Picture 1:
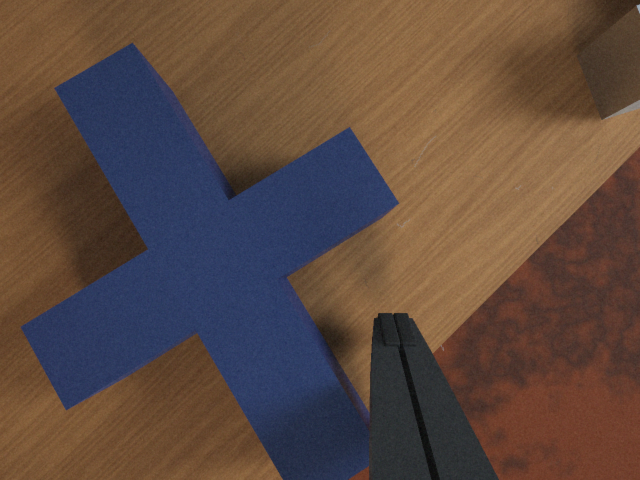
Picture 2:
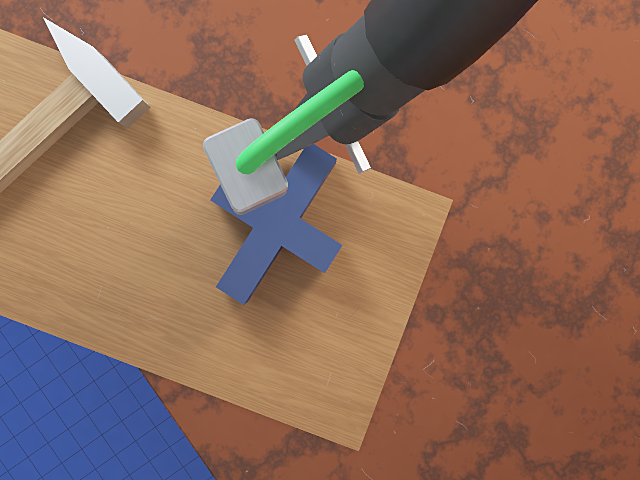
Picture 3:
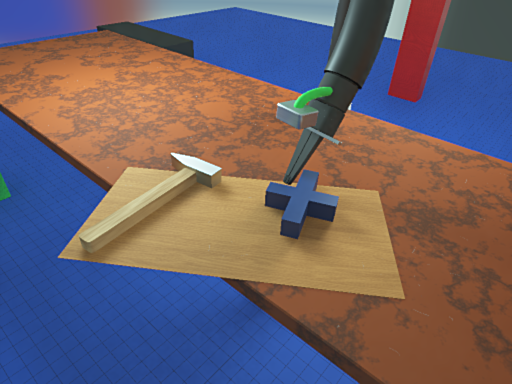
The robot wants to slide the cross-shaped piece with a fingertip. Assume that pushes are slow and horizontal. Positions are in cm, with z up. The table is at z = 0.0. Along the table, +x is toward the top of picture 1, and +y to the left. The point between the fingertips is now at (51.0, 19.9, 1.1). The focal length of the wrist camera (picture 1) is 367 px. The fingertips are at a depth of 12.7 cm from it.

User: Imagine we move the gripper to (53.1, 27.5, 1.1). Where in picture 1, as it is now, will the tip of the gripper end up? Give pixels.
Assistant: (175, 264)

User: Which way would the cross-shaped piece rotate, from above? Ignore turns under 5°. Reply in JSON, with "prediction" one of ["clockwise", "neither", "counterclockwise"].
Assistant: {"prediction": "clockwise"}

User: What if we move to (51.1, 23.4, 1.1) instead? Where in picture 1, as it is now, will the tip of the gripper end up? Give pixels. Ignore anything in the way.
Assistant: (290, 322)

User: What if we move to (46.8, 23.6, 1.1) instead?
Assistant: (284, 451)
